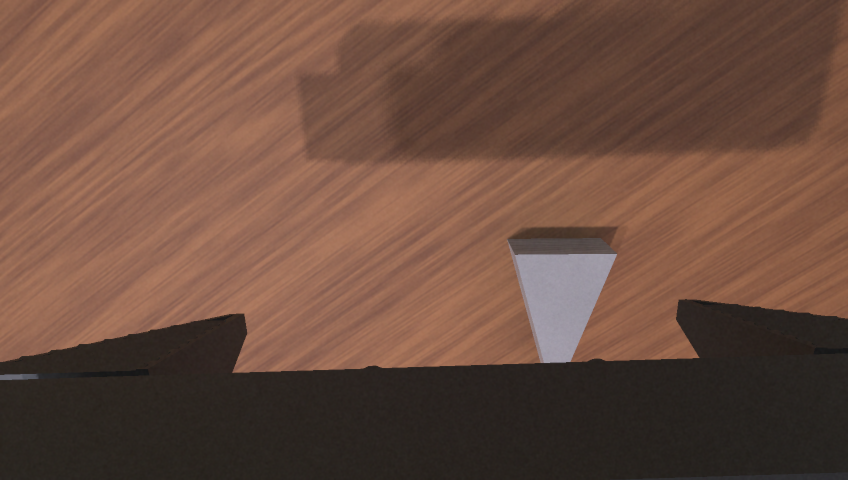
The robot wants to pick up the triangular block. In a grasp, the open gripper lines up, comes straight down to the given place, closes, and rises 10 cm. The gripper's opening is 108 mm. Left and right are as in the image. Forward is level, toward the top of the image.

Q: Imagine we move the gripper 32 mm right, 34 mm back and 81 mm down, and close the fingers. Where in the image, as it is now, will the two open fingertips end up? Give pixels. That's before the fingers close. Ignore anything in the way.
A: (393, 304) and (650, 296)

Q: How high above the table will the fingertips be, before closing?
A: 13 mm

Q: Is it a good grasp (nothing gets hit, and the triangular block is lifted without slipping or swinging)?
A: Yes

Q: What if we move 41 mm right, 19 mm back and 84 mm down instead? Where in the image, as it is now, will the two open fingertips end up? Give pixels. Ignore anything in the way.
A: (412, 268) and (671, 259)

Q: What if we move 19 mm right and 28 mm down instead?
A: (337, 279) and (695, 267)

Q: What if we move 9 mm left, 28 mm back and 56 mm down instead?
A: (278, 319) and (571, 310)

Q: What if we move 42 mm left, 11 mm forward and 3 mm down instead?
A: (75, 277) and (510, 263)
